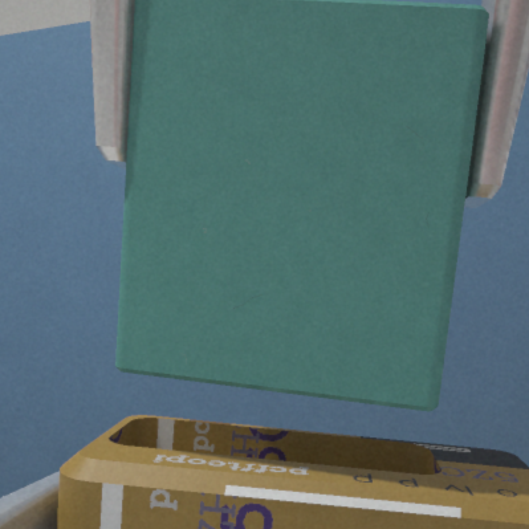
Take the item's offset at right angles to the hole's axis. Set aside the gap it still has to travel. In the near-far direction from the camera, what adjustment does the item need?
Move it farther from the camera.
